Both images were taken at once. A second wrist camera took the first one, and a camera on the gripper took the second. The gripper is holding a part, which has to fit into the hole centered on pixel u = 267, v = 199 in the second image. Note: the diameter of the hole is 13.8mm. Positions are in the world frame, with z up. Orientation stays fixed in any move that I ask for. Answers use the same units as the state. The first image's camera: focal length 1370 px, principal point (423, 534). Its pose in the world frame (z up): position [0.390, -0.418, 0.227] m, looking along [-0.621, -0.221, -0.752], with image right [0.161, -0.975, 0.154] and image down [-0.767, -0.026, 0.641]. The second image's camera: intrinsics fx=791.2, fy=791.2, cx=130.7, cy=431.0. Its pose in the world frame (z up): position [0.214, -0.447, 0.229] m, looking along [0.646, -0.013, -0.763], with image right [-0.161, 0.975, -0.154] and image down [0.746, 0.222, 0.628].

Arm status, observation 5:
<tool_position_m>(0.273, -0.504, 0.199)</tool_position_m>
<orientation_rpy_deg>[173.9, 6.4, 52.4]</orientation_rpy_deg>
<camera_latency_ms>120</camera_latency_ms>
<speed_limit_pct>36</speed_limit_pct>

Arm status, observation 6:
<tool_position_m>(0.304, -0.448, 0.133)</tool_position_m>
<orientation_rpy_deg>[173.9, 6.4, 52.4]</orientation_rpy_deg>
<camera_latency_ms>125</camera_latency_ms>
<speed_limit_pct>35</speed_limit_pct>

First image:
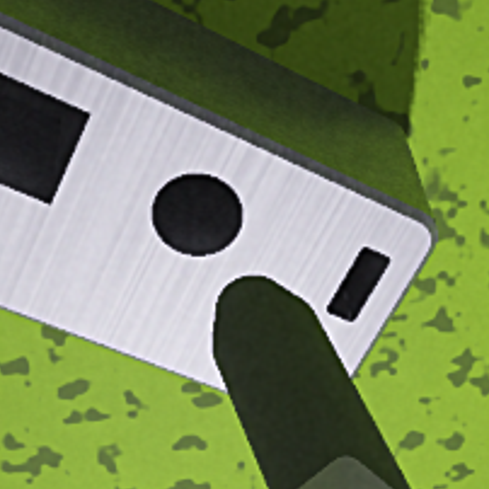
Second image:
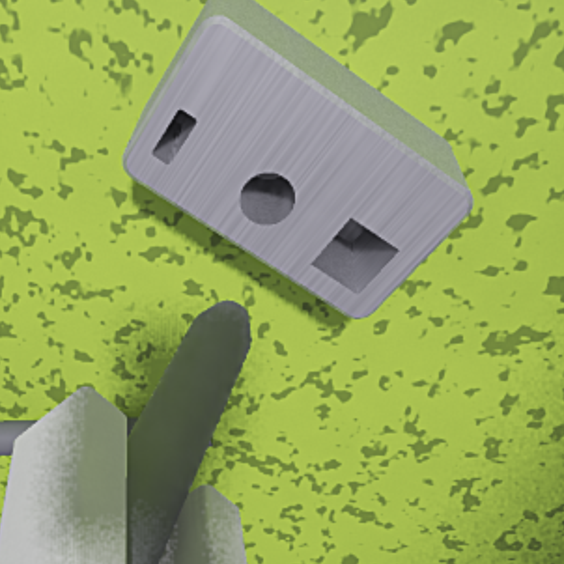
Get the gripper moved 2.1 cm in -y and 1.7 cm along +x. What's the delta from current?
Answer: (0.017, -0.021, 0.000)
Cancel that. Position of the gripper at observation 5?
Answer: (0.273, -0.504, 0.199)
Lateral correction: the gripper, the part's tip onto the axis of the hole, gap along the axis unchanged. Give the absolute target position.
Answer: (0.294, -0.443, 0.133)
